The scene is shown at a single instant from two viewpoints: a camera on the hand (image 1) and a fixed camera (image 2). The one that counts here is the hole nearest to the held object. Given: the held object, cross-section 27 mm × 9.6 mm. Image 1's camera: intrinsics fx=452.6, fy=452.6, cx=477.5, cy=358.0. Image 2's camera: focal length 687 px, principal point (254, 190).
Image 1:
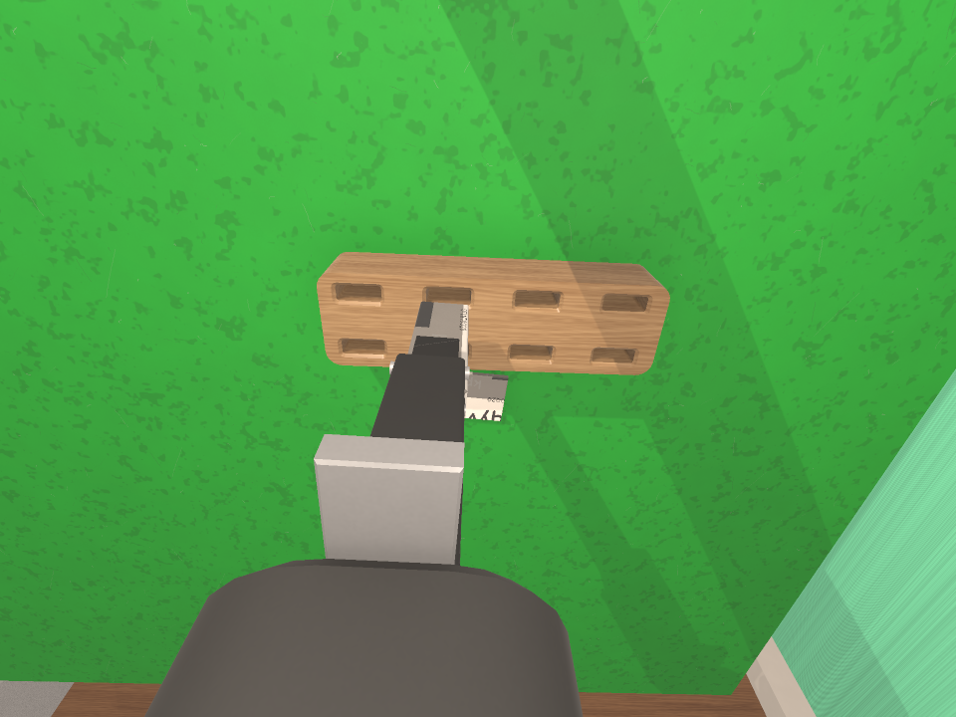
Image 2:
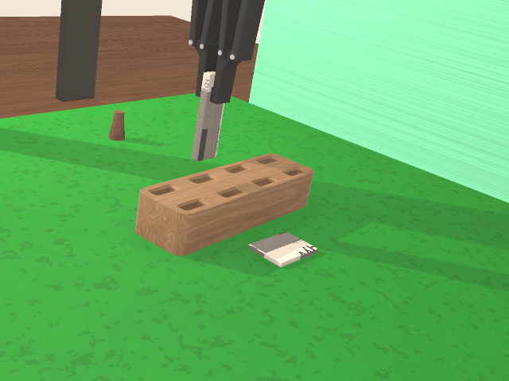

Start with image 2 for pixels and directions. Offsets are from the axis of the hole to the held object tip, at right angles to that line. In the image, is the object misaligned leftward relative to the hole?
Yes
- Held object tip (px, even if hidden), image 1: (444, 310)
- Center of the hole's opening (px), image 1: (448, 297)
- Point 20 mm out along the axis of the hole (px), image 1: (446, 311)
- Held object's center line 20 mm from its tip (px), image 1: (442, 325)
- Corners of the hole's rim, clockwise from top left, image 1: (425, 289), (471, 290), (470, 306), (425, 304)
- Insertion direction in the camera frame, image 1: [-0.01, -0.50, 0.87]
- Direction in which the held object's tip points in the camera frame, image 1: [-0.01, -0.50, 0.87]
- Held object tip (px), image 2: (203, 158)
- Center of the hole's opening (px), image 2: (202, 178)
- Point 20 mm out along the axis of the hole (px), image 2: (205, 160)
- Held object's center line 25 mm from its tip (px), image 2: (207, 134)
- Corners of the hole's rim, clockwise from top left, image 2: (189, 179), (208, 174), (215, 177), (197, 183)
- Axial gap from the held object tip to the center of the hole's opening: 21.8 mm
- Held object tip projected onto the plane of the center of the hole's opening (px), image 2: (200, 178)
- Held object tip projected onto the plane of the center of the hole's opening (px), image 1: (446, 295)
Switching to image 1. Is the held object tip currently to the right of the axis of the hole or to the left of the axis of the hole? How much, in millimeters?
Left, 1.4 mm
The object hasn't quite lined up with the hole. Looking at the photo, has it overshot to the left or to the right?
It has overshot to the left.
